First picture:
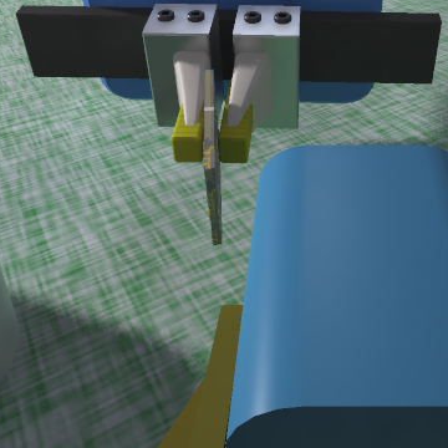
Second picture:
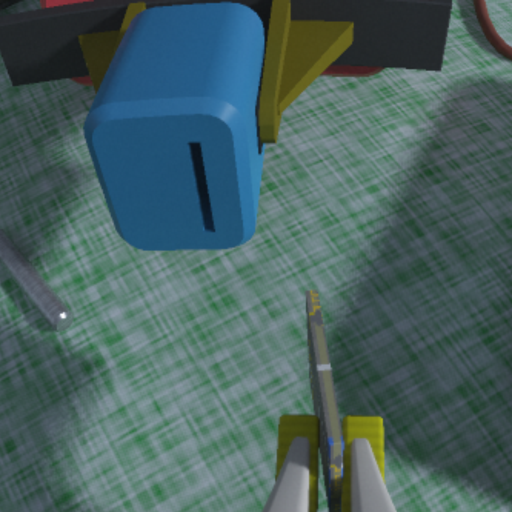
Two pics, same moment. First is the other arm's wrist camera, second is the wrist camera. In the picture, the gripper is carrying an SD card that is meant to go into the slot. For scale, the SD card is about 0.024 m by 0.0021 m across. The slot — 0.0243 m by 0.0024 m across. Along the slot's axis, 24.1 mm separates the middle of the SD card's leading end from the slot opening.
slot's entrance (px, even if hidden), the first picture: x=322, y=243
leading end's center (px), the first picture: x=213, y=209
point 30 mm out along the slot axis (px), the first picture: x=320, y=134
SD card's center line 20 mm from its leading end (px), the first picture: x=212, y=141
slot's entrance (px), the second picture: x=201, y=190
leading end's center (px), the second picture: x=312, y=335
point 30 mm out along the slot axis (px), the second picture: x=179, y=315
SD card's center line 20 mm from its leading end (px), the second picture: x=326, y=423
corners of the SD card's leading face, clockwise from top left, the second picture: x=305, y=289, x=317, y=288, x=319, y=375, x=309, y=376
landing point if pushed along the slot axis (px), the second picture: x=316, y=240
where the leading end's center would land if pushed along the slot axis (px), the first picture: x=193, y=306
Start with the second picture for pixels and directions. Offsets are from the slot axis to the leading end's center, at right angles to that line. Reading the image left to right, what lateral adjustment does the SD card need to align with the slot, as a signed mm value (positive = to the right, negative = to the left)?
-24 mm
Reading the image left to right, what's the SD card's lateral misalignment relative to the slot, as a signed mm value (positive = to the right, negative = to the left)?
+24 mm
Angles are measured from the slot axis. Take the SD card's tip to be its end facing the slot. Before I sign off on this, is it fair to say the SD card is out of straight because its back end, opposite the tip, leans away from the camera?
No
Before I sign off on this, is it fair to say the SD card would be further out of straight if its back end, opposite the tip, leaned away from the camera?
No
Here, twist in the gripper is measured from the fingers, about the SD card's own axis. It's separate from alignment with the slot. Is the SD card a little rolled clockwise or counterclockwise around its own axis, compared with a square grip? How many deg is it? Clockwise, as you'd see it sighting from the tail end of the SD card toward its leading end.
1 degree counterclockwise
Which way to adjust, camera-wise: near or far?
Near.
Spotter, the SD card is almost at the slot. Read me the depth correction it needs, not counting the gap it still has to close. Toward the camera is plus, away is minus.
+12 mm
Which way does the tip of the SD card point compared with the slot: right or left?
Left
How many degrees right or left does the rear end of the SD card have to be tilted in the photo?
7° left.
